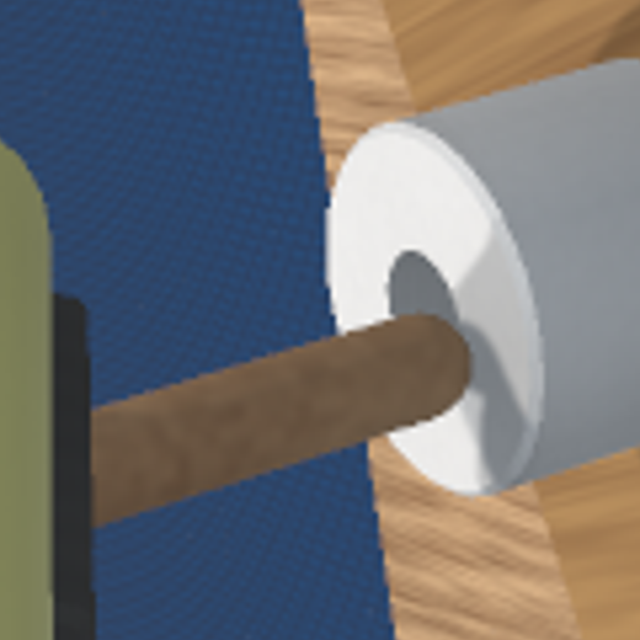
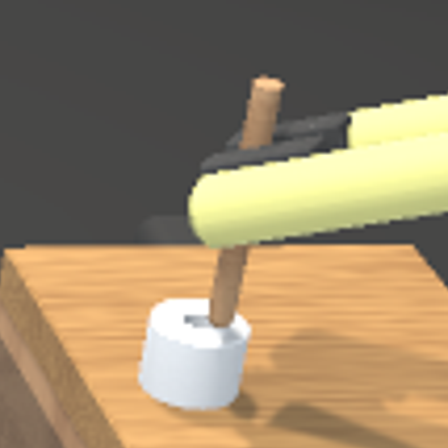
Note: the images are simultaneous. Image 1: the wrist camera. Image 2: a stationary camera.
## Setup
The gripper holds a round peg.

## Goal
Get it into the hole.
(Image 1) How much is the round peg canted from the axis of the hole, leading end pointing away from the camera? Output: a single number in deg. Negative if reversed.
0.0

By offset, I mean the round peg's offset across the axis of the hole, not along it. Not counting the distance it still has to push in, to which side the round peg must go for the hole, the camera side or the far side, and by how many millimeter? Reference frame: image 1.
To the far side, 2.5 mm.

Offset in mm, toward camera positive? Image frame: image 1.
2.5 mm

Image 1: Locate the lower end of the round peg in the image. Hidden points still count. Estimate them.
[462, 353]

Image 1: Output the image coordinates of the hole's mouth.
[423, 314]

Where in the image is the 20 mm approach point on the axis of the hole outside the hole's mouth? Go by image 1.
[13, 439]

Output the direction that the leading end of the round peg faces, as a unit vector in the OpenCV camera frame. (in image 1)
[0.89, -0.29, 0.36]

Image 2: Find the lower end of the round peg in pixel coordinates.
[218, 326]

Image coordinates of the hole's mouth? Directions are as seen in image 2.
[200, 321]

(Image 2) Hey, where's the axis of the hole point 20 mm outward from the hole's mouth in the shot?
[221, 215]

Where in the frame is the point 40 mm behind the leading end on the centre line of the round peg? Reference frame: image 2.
[262, 110]

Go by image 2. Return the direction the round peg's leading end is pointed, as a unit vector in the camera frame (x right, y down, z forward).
[-0.07, 0.86, 0.50]

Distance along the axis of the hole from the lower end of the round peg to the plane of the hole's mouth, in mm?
0.2 mm

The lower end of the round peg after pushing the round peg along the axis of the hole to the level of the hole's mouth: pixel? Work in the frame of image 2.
[218, 327]

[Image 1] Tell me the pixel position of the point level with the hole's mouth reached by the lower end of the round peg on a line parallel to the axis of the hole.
[465, 352]

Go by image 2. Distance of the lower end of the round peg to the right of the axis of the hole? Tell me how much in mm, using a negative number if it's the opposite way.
3.1

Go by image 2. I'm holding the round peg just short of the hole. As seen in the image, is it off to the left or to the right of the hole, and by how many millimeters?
To the right, 3.1 mm
